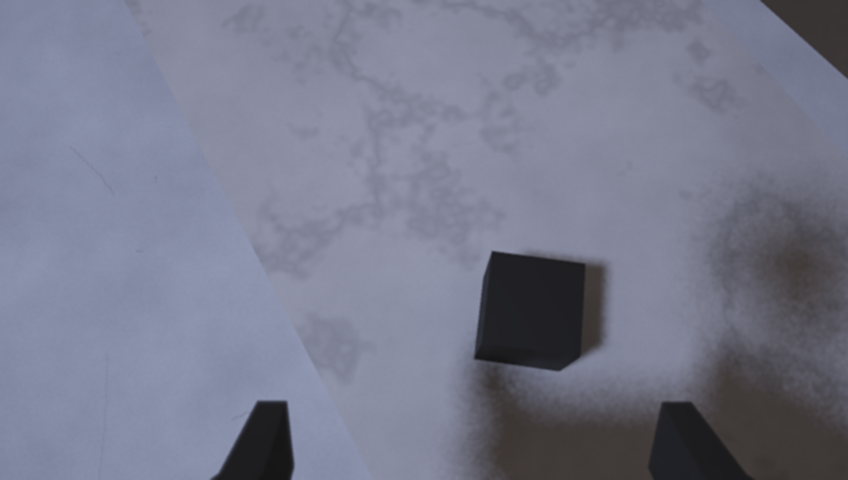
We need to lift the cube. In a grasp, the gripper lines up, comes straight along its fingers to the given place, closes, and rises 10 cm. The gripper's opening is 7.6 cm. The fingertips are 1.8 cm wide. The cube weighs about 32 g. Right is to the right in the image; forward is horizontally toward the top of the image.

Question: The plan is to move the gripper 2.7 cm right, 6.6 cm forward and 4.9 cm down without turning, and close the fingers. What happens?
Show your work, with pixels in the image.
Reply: Open fingertips: (420, 227) and (656, 228)
Their height above the table: 5.3 cm
Way in: clear.
Between the pads: nothing. They close 1.9 cm to the side of it.
Answer: The fingers miss it, and close on air.

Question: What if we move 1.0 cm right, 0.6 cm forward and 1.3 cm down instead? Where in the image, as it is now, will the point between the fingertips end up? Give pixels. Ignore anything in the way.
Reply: (511, 410)

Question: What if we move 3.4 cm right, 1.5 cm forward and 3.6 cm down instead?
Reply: (586, 384)

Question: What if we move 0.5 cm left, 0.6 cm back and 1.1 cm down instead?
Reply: (449, 468)

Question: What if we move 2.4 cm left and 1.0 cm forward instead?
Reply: (361, 385)

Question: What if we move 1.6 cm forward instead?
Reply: (470, 359)

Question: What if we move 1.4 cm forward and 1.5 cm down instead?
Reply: (466, 377)

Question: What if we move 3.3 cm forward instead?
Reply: (468, 285)
